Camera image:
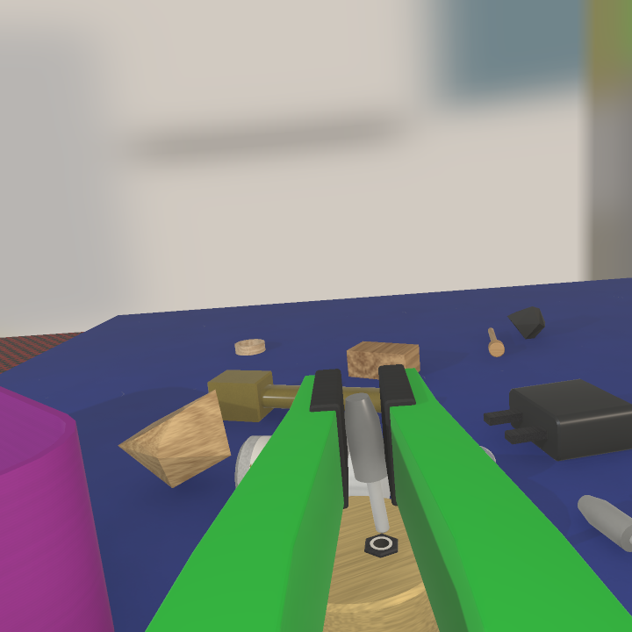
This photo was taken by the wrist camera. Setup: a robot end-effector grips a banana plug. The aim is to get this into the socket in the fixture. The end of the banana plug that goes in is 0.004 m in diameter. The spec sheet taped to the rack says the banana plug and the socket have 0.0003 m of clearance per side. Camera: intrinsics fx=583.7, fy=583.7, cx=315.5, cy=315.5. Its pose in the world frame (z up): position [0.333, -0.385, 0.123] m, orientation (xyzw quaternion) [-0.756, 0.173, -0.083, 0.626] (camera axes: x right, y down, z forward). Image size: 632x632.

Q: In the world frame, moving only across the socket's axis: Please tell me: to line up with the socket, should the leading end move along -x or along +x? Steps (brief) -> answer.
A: Move right ≈ -0.8 mm, along [0.90, -0.43, 0.00]
Move farther from the camera ≈ -0.1 mm, along [0.43, 0.90, 0.00]
x: -0.8 × 0.9 + -0.1 × 0.43 = -0.8 mm
Answer: -x
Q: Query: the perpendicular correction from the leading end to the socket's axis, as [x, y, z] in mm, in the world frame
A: [-0.7, 0.3, 0.0]
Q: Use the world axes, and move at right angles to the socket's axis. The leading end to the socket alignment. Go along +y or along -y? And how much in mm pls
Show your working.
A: Move right ≈ -0.8 mm, along [0.90, -0.43, 0.00]
Move farther from the camera ≈ -0.1 mm, along [0.43, 0.90, 0.00]
y: -0.8 × -0.43 + -0.1 × 0.9 = 0.3 mm
Answer: 0.3 mm +y
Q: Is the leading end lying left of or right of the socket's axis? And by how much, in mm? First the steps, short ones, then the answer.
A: Leading end at (382, 530), socket at (381, 543)
Gap along the axis ≈ 4.1 mm
Pushed straight in, it lands at (383, 543)
Its miss has a component of 2.7 px right
Scale that way ≈ 3.45 px/mm
Offset = 2.7 / 3.45 = 0.8 mm
Answer: 0.8 mm right
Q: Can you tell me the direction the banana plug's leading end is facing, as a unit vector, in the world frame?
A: [0.10, -0.04, -0.99]
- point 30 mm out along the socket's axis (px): (373, 447)
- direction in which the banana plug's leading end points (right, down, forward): [0.20, 0.96, 0.19]
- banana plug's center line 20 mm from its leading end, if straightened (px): (378, 466)
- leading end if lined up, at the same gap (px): (380, 530)
